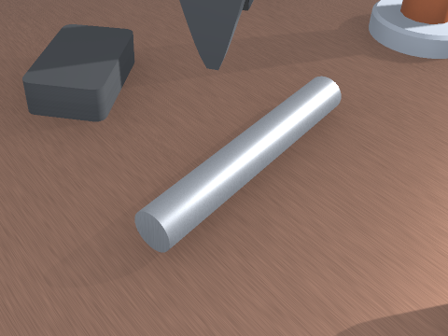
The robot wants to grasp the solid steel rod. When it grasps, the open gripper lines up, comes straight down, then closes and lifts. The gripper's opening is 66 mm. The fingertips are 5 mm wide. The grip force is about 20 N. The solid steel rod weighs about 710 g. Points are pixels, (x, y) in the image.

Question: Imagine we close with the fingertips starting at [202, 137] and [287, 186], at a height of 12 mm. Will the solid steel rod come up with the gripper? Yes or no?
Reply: Yes
